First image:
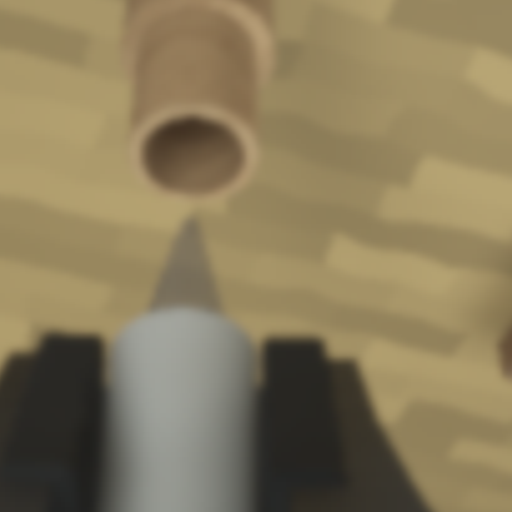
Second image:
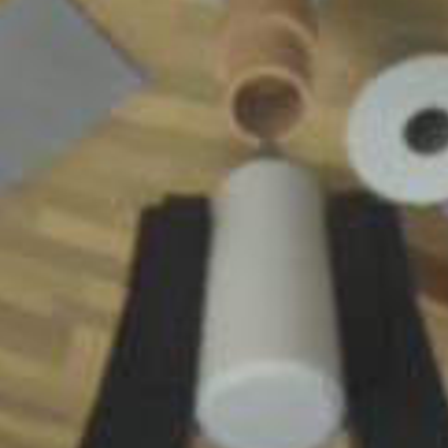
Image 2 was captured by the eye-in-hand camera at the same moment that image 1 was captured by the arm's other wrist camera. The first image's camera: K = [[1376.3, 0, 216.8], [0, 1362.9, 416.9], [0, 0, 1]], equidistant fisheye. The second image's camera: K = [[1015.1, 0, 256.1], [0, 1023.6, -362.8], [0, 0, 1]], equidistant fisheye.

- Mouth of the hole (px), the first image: [192, 156]
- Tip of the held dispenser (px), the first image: [189, 222]
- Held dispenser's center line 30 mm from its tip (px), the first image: [179, 461]
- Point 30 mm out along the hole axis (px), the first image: [183, 369]
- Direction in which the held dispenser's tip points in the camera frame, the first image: [0.01, -0.77, 0.63]
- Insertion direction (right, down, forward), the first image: [0.02, -0.77, 0.63]
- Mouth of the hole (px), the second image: [268, 107]
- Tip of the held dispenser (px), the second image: [268, 140]
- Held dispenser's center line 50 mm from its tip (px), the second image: [270, 362]
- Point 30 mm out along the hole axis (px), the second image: [269, 208]
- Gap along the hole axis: 10.7 mm
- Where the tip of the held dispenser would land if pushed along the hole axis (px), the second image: [268, 108]
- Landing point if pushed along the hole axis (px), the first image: [192, 154]

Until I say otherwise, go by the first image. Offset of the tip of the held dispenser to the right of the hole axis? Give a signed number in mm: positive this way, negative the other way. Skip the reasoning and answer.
0.0

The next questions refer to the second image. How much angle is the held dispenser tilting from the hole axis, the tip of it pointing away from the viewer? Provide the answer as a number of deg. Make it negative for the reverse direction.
0.0

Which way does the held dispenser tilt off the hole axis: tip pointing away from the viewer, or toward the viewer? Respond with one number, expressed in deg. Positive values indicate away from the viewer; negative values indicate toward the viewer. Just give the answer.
0.0
